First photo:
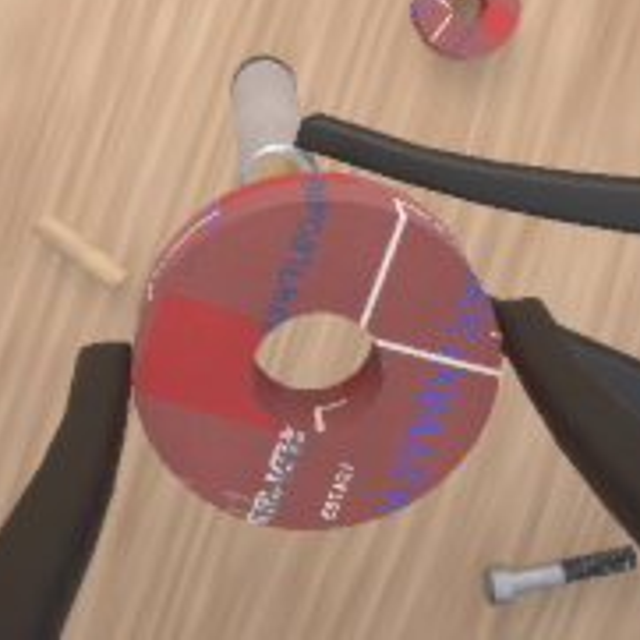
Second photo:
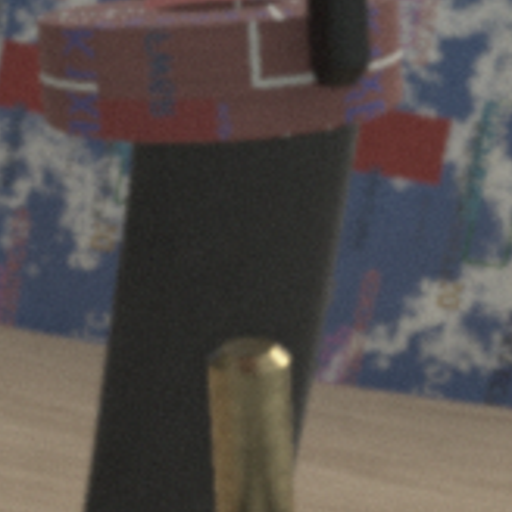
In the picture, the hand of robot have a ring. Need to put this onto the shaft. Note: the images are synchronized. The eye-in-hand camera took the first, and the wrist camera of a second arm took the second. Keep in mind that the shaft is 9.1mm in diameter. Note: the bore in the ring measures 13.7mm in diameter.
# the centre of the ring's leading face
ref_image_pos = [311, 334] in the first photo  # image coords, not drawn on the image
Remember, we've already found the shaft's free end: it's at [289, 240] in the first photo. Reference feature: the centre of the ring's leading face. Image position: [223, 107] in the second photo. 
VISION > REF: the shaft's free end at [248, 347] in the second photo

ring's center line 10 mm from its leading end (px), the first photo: [317, 370]
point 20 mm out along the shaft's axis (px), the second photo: [238, 176]
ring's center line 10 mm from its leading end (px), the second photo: [217, 14]
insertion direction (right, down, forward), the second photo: [0.06, 0.99, 0.11]
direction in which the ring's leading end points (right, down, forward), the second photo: [0.07, 0.99, 0.10]
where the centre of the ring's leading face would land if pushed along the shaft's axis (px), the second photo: [237, 352]
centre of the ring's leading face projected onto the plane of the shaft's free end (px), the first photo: [296, 252]
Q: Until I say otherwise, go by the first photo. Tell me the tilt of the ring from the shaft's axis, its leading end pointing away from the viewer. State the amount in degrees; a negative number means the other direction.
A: 0.0
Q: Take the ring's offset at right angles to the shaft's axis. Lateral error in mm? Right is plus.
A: 0.7 mm
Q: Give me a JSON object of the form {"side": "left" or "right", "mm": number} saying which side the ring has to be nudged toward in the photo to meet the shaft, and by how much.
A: {"side": "left", "mm": 0.7}
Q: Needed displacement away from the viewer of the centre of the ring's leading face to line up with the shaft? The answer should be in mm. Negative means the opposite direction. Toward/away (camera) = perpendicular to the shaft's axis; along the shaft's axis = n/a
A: -1.9
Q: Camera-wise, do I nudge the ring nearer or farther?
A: nearer
